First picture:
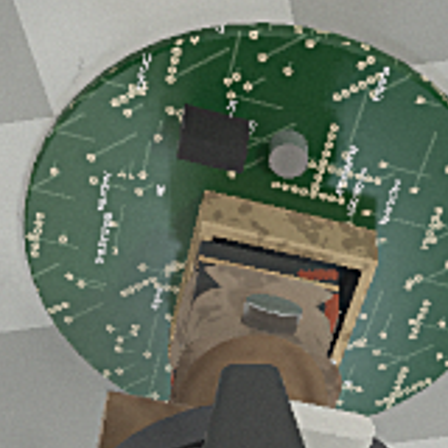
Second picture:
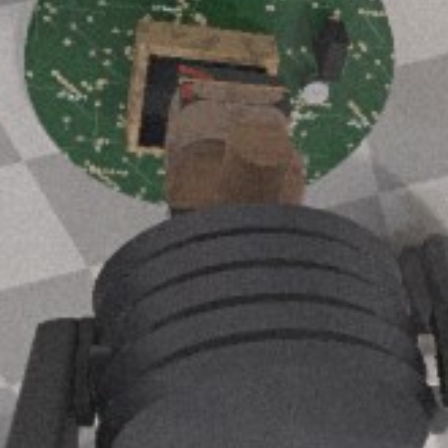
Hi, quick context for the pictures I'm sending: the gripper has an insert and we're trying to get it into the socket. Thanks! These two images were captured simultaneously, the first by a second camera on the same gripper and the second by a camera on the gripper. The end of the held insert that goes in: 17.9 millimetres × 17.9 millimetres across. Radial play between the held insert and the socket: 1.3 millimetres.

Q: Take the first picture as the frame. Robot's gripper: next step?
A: Move the insert 2 mm to the right and 4 mm further from the camera. Then push it straight in.
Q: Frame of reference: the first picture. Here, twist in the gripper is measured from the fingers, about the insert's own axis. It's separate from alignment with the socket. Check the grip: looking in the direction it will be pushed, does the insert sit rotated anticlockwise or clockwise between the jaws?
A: It sits rotated clockwise between the jaws.
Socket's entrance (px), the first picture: (270, 312)
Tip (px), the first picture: (254, 306)
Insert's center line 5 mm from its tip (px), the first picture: (253, 330)
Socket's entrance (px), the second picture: (201, 107)
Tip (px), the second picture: (224, 109)
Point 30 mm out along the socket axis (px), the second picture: (216, 227)
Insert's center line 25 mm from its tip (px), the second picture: (239, 209)
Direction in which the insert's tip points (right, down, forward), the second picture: [-0.20, -0.76, 0.62]
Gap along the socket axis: 4 mm
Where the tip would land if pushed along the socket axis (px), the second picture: (222, 96)
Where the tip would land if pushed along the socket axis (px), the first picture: (254, 289)
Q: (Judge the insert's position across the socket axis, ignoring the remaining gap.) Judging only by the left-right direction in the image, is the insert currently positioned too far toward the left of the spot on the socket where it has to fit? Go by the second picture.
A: No
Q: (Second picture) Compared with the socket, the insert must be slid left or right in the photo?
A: Left
